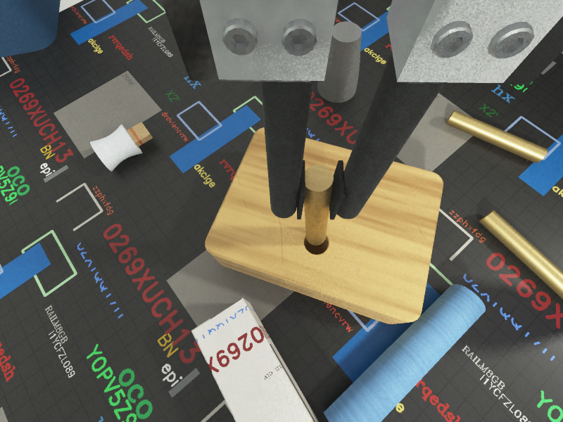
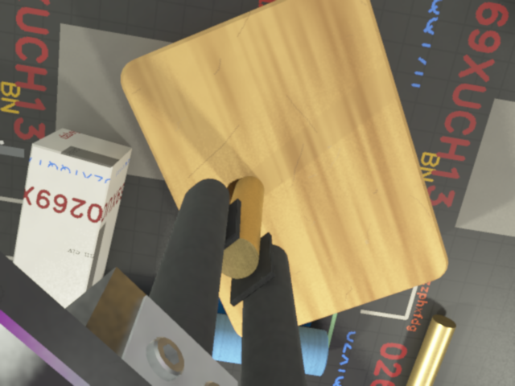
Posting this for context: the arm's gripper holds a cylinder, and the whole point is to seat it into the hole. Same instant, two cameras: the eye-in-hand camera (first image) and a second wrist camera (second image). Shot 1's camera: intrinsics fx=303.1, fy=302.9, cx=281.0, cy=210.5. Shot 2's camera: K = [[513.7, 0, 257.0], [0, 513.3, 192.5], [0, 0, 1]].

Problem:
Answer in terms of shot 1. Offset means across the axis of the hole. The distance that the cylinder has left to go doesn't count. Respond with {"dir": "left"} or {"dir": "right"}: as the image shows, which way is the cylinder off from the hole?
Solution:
{"dir": "left"}

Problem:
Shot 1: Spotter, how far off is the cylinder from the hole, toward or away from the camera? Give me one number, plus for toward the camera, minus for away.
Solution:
-3.1 mm
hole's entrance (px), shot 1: (316, 242)
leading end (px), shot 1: (315, 235)
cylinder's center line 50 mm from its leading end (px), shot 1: (317, 191)
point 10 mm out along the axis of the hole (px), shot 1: (317, 236)
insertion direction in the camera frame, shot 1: [0.04, 0.38, 0.93]
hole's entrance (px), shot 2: (242, 196)
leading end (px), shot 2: (249, 190)
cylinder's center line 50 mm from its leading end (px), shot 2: (239, 242)
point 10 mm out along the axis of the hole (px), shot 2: (241, 205)
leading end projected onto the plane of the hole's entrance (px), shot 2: (249, 189)
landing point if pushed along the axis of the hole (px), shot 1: (315, 236)
